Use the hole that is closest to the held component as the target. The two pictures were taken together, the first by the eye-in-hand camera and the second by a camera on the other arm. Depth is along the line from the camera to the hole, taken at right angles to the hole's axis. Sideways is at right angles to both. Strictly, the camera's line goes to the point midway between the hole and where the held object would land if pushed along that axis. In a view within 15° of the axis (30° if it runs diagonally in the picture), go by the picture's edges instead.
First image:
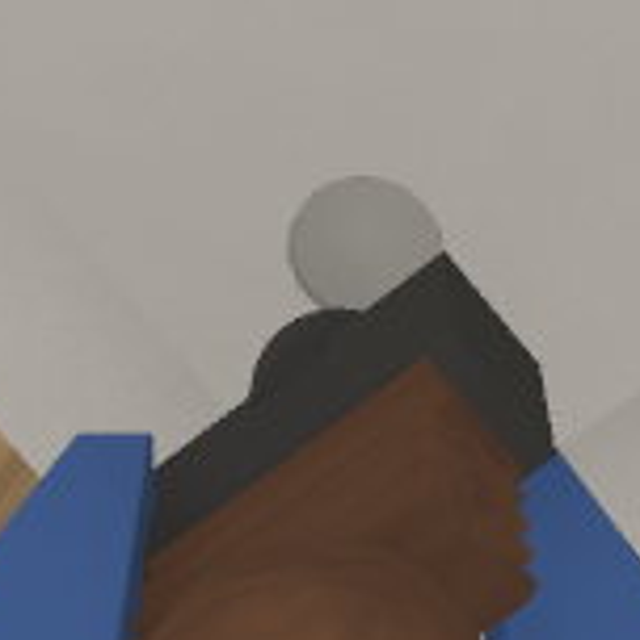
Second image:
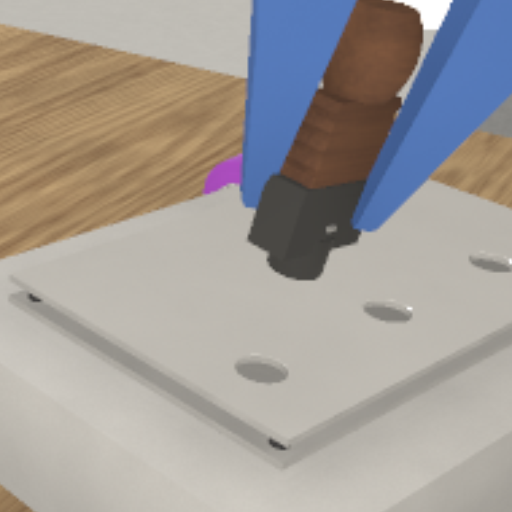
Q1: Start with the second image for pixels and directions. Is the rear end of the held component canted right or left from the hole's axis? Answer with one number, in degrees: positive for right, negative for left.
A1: 7

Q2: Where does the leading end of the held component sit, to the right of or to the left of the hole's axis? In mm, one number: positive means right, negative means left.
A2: 2.3

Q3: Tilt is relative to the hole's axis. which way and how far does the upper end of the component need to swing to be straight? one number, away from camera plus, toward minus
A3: -2°

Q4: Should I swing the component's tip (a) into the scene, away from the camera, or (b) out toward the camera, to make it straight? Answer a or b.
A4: a

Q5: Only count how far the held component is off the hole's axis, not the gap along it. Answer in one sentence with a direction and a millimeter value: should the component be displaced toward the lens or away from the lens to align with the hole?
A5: It should be displaced 0.8 mm away from the lens.

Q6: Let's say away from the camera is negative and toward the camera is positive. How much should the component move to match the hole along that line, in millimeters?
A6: -0.8 mm

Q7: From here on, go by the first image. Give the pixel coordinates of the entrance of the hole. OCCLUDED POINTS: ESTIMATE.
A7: (364, 252)

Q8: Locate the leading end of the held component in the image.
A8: (340, 388)

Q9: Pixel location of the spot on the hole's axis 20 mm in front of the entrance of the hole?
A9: (326, 336)

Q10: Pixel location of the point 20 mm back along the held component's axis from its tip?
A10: (331, 508)

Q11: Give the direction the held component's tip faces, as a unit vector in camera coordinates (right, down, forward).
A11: [0.02, -0.34, 0.94]

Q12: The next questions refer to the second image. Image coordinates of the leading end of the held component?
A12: (293, 268)

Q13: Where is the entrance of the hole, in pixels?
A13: (261, 368)

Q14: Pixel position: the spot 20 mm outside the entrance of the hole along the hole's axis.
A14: (277, 292)

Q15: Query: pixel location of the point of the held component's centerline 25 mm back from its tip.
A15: (332, 158)

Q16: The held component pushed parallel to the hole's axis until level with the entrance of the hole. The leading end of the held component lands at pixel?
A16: (271, 372)

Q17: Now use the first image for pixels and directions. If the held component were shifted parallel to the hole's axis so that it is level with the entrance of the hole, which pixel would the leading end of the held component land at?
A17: (389, 269)

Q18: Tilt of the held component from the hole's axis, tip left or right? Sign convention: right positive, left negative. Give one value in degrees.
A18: -6

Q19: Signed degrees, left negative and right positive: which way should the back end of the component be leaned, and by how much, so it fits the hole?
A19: -6°
